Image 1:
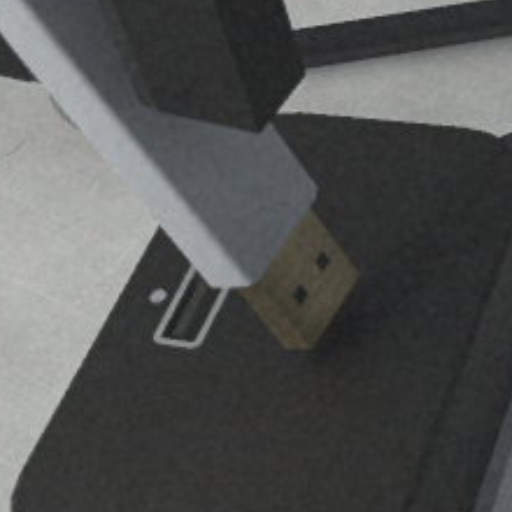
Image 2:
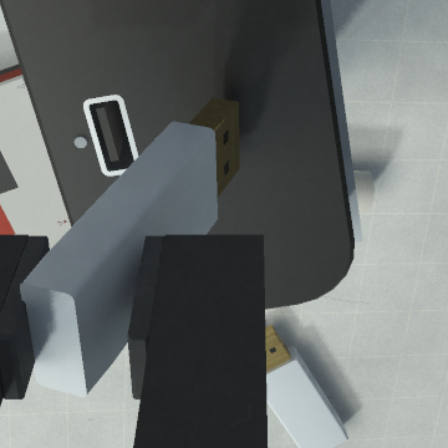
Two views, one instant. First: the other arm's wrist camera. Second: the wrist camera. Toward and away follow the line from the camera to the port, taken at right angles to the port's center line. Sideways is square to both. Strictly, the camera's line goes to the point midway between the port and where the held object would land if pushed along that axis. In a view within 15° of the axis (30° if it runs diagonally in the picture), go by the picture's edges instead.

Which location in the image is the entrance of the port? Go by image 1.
[196, 303]

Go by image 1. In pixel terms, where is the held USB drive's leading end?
[324, 312]

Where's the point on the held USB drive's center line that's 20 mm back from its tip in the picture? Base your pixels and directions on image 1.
[227, 188]

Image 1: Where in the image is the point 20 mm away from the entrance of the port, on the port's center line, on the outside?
[146, 184]

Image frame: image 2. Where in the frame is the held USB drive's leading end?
[226, 133]

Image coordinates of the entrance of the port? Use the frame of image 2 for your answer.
[112, 136]

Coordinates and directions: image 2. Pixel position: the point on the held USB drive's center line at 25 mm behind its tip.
[157, 217]

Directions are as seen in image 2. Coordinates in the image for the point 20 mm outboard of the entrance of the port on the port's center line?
[97, 200]

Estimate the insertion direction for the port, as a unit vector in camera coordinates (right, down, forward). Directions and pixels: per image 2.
[-0.02, -0.50, 0.86]

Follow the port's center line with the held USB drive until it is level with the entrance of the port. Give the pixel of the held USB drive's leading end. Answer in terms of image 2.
[226, 124]

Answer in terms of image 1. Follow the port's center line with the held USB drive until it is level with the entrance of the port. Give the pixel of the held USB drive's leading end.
[329, 328]

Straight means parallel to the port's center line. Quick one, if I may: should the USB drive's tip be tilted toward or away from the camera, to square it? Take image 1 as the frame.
Away

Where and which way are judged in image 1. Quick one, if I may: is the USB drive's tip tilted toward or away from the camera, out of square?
Toward

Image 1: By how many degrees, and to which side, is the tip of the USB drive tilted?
16° to the right

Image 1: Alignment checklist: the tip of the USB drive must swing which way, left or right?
left

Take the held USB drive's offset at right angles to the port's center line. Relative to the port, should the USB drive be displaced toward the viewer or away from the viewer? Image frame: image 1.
Away from the viewer

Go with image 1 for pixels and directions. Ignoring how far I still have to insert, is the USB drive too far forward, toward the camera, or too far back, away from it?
It's too far forward.

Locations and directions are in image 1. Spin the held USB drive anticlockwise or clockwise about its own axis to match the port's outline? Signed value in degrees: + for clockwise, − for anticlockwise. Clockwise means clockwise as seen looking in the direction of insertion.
-10

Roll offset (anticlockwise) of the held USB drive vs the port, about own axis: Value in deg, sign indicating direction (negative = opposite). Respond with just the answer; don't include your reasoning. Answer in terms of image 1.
-10
